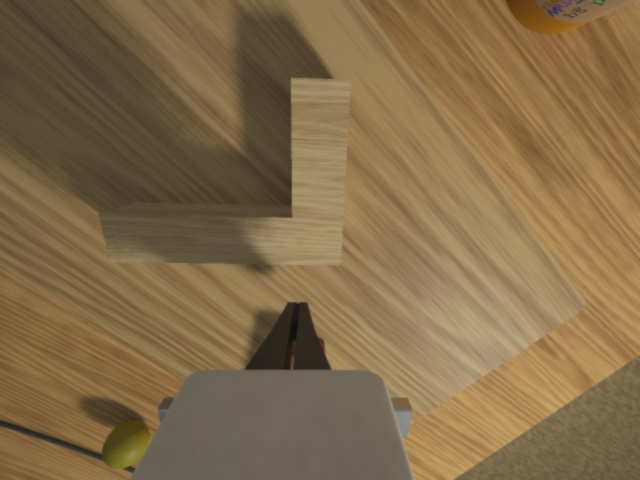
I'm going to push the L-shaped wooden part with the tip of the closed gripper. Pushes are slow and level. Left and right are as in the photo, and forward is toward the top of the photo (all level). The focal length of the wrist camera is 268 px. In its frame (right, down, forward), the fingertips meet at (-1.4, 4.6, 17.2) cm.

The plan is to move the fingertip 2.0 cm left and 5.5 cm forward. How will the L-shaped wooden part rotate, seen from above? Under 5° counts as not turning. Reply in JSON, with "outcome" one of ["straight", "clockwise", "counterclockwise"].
{"outcome": "straight"}

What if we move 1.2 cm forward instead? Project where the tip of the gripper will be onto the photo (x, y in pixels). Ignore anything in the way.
(297, 295)
